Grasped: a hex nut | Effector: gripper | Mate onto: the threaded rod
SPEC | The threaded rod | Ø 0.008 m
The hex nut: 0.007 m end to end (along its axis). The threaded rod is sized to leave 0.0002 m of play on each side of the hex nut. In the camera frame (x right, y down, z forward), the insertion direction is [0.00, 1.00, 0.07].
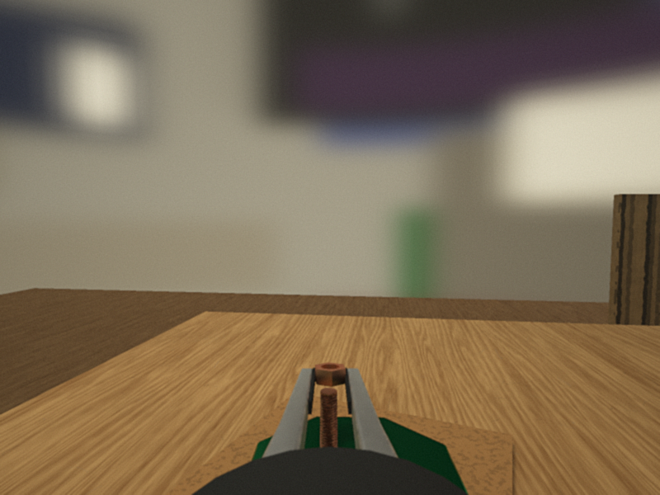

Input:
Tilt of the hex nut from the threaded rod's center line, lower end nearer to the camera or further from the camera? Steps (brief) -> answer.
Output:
Lower end at [330, 381]
10 mm back along its center line: [330, 359]
If it were straight, that would be at [330, 359]
The difference has a component of 0.7 px further from the camera
At about 0.77 px/mm, that's 0.7 / 0.77 = 0.9 mm
Its tail end leans asin(0.9 / 10) = 5° that way, so its lower end points nearer to the camera
So: nearer
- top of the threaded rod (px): [328, 390]
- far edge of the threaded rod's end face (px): [328, 387]
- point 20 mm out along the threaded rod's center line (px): [328, 347]
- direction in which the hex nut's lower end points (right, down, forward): [-0.01, 1.00, -0.02]
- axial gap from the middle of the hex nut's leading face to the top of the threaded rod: 4.6 mm
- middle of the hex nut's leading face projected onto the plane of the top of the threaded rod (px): [330, 392]
